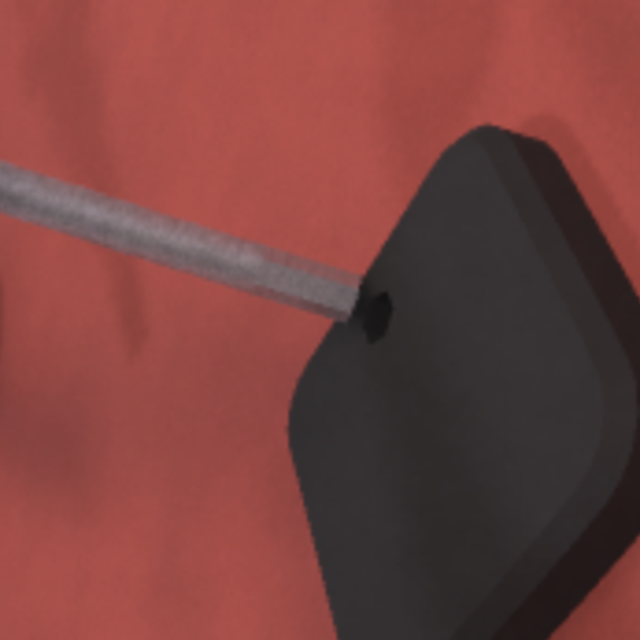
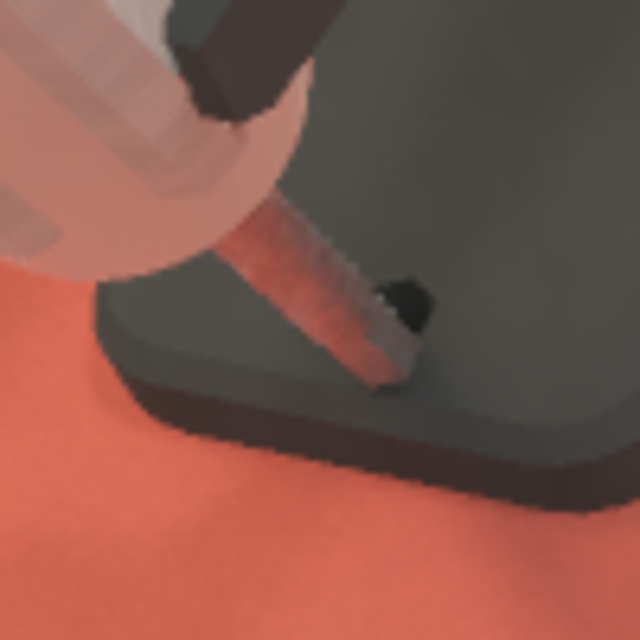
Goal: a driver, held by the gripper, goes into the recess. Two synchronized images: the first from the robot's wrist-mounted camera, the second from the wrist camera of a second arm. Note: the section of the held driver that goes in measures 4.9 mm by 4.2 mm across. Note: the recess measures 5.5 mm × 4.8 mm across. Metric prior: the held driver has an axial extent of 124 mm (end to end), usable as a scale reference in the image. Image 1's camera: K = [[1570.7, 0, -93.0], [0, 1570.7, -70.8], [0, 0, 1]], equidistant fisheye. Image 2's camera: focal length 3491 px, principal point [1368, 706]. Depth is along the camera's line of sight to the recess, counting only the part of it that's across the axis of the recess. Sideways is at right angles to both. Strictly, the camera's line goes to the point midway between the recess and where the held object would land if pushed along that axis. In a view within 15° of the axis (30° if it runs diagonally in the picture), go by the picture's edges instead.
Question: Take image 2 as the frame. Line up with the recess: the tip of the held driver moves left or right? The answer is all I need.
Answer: Right
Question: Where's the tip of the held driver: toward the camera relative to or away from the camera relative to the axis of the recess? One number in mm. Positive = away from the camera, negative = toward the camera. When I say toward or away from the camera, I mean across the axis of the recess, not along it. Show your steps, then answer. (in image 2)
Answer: Image 2: leading end at [384, 352], recess at [395, 311]
Image 1: leading end at [355, 299], recess at [378, 317]
Let g be the gap along the axis, d the offset away from image 2's camera, and s the offset to the right in image 2
s ≈ -1.8 mm
In image 2 it looks -2.0 mm out along the axis: 0.67 g + 0.74 d = -2.0
In image 1 it looks 2.5 mm out along the axis: 0.87 g - 0.48 d - 0.1 s = 2.5
Solving: g = 0.8 mm, d = -3.4 mm
Answer: -3.4
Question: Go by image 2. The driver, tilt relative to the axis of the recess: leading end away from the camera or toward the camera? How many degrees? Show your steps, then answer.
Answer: If it were straight, the driver would be seen about 41° from end-on
It's seen about 22° from end-on
Its back end leans 41 - 22 = 19° toward the camera, so its leading end points away from the camera
Answer: 19° away
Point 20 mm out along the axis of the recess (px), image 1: [190, 268]
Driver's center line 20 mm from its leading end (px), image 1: [159, 238]
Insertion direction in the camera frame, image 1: [0.94, 0.30, 0.15]
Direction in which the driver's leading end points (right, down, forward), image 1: [0.93, 0.29, -0.22]
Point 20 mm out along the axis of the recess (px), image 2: [287, 104]
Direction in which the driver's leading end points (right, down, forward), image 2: [0.01, 0.17, 0.98]
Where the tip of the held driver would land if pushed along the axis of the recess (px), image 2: [388, 360]
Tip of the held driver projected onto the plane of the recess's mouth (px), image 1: [363, 301]
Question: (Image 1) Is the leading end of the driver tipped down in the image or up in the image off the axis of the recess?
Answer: Down
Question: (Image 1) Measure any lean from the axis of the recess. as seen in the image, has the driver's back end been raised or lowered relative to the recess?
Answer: it's been raised.
